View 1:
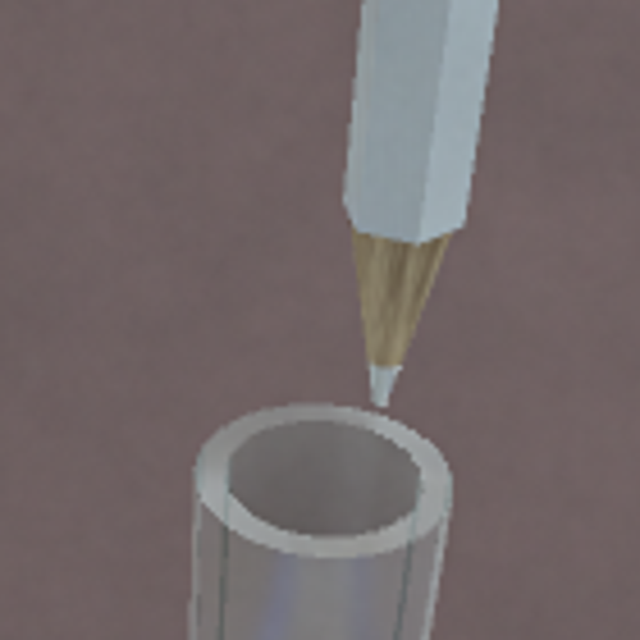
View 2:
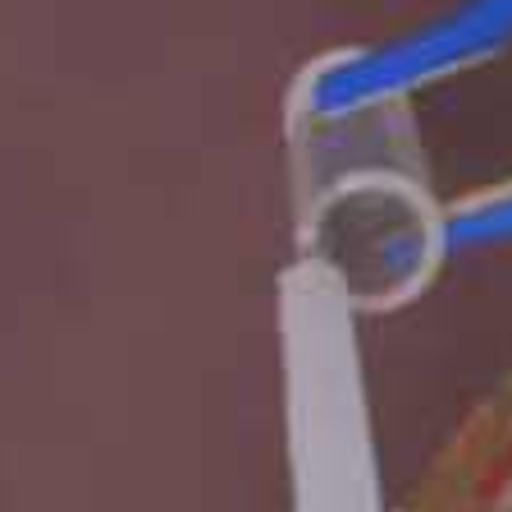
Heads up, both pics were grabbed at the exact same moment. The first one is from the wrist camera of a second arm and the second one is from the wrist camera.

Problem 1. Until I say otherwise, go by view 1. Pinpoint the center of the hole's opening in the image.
(323, 476)
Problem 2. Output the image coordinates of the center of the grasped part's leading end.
(379, 403)
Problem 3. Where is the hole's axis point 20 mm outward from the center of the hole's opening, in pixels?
(344, 268)
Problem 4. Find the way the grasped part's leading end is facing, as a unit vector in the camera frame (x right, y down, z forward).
[-0.02, 0.73, 0.68]
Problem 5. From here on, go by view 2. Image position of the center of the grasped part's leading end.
(306, 240)
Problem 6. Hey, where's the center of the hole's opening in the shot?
(370, 243)
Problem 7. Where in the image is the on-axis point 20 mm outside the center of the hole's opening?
(380, 299)
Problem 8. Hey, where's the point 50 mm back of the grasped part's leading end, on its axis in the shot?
(323, 395)
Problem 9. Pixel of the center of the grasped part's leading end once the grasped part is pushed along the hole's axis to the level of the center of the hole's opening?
(305, 234)
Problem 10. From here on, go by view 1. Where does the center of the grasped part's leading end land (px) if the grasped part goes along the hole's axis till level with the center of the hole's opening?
(377, 422)
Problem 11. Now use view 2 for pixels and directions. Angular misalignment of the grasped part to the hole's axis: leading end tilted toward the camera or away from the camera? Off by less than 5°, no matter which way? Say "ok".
ok
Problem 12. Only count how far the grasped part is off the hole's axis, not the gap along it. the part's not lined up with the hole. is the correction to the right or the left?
to the right
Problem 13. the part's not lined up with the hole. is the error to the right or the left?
to the left
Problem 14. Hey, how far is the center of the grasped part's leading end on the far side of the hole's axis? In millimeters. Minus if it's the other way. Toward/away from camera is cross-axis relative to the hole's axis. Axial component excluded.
-3.1
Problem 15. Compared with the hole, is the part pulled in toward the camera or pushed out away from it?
Pulled in
